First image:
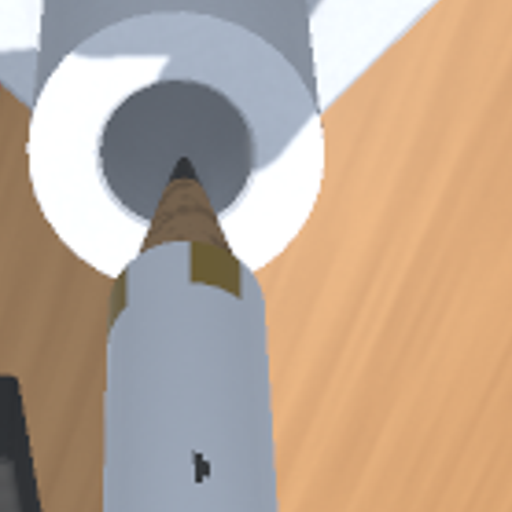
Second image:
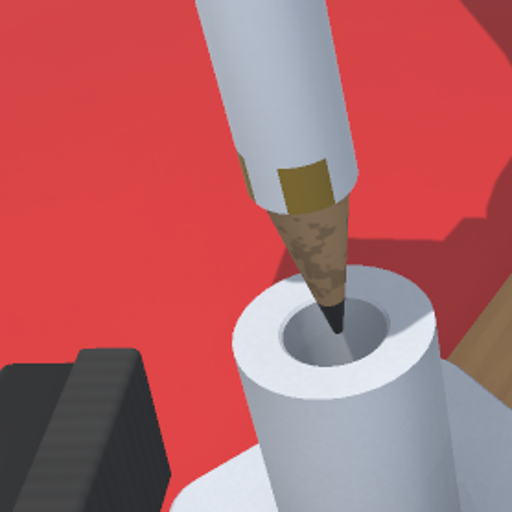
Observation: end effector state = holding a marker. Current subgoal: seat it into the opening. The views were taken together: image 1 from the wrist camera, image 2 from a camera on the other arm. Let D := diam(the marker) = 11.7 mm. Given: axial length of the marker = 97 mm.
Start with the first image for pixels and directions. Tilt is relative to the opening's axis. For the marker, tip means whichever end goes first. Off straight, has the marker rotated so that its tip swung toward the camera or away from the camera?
Toward the camera
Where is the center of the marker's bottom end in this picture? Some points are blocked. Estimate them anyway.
(183, 163)
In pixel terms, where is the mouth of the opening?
(176, 156)
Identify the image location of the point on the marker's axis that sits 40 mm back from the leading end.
(189, 438)
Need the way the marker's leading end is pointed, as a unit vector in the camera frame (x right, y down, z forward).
[-0.04, -0.68, 0.73]
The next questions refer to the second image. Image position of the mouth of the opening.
(334, 328)
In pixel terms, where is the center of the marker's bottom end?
(338, 330)
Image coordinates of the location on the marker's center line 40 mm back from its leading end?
(269, 38)
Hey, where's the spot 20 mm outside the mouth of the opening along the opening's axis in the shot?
(306, 190)
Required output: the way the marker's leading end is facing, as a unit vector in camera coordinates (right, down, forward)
[0.03, 0.66, 0.75]
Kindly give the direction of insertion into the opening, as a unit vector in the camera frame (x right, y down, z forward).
[0.02, 0.71, 0.71]
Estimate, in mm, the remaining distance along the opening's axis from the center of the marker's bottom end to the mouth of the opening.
0.2 mm
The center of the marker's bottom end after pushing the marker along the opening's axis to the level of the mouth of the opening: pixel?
(338, 331)
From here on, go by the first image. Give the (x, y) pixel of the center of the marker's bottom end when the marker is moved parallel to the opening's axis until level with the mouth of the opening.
(183, 162)
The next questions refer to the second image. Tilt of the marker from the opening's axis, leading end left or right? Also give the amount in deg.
Right, 1°
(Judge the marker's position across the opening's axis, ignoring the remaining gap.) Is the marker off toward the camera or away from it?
toward
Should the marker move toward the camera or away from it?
away
